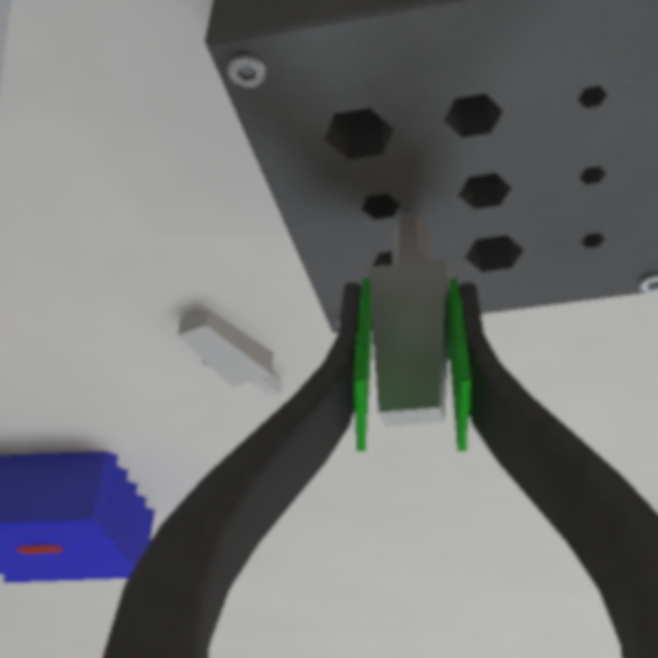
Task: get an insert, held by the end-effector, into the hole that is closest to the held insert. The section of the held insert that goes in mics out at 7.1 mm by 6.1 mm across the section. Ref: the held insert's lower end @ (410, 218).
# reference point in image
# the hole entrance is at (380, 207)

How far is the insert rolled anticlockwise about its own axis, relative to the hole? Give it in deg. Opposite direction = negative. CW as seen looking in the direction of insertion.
0

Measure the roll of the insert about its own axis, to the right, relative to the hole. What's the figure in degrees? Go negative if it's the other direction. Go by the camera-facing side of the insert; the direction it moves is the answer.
0

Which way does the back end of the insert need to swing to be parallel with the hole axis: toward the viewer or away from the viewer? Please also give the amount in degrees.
5° toward

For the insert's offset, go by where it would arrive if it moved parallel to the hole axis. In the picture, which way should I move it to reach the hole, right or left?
left

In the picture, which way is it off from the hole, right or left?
right

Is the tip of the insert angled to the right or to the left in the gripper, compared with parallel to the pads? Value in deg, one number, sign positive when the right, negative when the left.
0

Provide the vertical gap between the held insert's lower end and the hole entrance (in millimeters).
2.2

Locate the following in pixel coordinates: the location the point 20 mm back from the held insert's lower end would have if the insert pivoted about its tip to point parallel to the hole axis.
(413, 299)

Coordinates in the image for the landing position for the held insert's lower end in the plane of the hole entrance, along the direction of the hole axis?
(410, 210)

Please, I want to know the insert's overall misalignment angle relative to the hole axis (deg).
5
